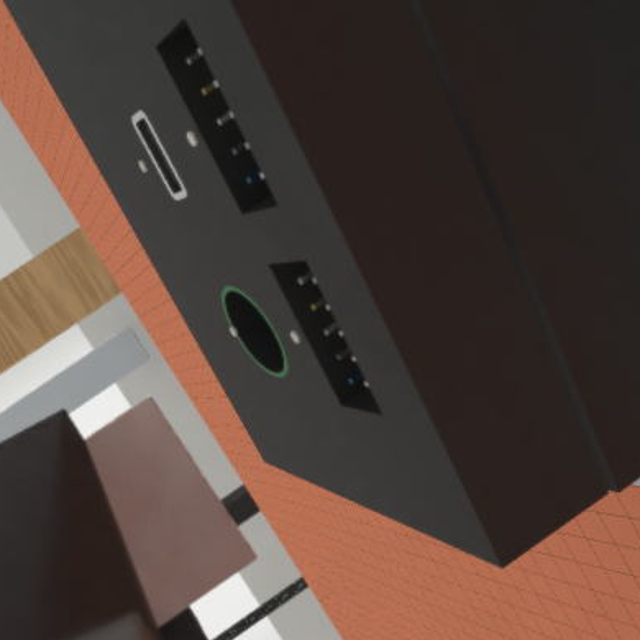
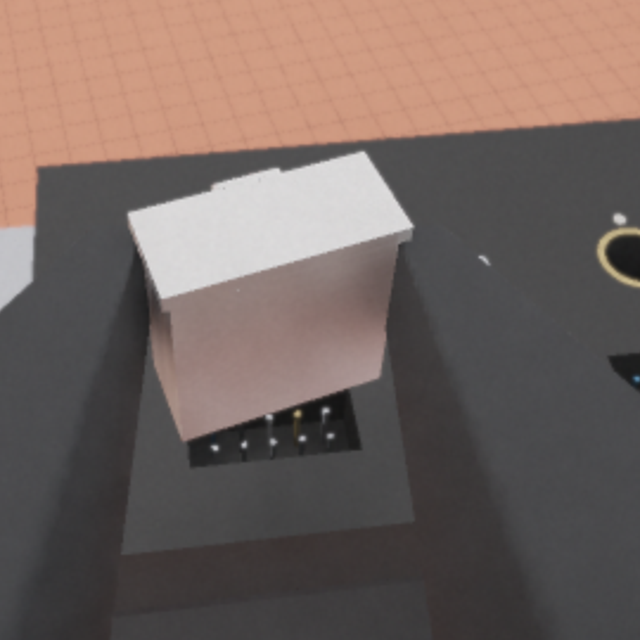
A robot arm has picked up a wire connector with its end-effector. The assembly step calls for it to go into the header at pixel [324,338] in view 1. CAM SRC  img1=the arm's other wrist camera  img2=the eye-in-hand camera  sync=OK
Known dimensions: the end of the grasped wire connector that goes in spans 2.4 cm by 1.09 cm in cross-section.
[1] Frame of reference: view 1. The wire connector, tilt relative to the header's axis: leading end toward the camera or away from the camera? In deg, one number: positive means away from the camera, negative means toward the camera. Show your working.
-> If it were straight, the wire connector would be seen about 80° from end-on
It's seen about 80° from end-on
Its rear end leans 80 - 80 = 0°
Final answer: 0
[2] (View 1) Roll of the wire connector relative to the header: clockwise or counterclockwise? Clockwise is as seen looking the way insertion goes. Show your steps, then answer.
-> Across its leading end, its midline runs from (144, 399) to (246, 553)
Matched to the header, that would run from (149, 399) to (238, 548)
So it's rolled about 14° counterclockwise
Final answer: counterclockwise
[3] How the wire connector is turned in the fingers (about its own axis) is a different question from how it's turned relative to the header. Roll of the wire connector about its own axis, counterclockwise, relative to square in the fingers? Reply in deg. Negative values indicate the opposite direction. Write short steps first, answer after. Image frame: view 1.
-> Across its leading end, its midline runs from (144, 399) to (246, 553)
Square in the fingers, that would run from (153, 401) to (234, 545)
So it's rolled about 21° counterclockwise
Final answer: 21
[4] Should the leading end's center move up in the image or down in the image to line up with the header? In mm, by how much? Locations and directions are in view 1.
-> up, 5.5 mm
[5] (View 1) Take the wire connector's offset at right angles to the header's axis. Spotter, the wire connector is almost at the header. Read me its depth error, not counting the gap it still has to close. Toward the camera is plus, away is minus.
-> +8.4 mm
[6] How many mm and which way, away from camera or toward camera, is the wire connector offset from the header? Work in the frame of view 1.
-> 8.4 mm toward the camera.
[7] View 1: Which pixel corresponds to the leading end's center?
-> (195, 476)
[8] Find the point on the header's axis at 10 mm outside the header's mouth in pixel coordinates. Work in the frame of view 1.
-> (267, 378)
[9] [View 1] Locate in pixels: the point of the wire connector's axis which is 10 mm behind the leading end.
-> (131, 520)
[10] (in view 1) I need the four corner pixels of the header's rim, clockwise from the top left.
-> (267, 264), (305, 260), (383, 415), (341, 405)
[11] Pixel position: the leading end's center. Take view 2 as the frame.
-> (266, 372)
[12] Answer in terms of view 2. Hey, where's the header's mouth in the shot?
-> (271, 423)
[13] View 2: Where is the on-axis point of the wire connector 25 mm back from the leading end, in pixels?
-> (269, 228)
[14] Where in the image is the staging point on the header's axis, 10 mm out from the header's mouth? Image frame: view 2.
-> (272, 385)
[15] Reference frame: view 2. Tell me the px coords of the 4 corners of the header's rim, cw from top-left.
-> (184, 398), (347, 382), (362, 449), (189, 468)
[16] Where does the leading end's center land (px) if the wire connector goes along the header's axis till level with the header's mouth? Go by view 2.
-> (264, 486)
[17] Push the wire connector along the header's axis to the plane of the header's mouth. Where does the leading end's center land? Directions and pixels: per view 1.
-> (369, 357)
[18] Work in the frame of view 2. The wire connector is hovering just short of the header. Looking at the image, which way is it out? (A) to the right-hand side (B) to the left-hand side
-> B
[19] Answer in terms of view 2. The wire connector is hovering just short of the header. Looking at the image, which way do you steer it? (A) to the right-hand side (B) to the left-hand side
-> A
